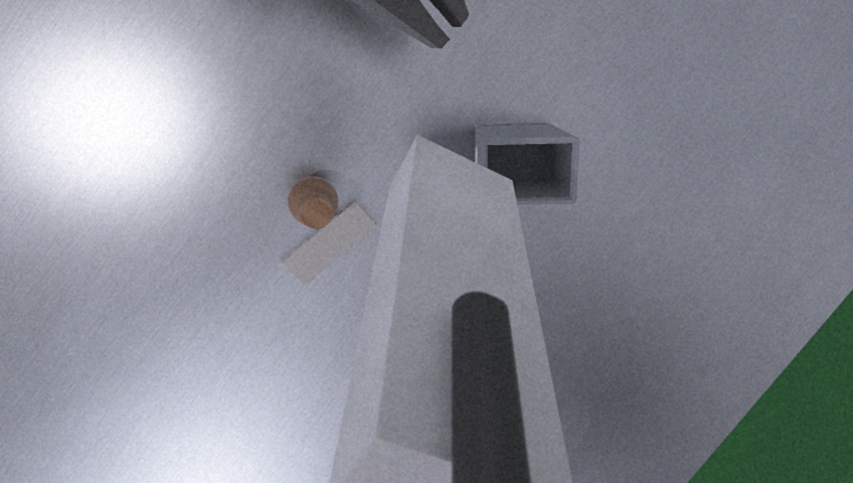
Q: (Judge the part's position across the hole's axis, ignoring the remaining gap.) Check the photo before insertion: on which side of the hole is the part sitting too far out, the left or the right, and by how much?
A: The left, 30.0 mm

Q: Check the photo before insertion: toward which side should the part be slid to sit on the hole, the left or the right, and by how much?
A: The right, 30.0 mm

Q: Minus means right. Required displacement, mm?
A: -30.0 mm

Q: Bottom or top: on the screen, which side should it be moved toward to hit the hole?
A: bottom

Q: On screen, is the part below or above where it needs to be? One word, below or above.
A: above

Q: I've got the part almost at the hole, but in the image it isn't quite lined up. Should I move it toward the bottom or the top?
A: bottom

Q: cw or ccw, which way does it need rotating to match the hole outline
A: ccw

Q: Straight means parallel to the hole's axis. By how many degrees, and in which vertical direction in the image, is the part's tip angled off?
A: 17.7° up

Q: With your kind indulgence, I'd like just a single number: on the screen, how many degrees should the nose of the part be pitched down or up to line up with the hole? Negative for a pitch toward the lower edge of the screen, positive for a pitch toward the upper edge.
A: -17.7°
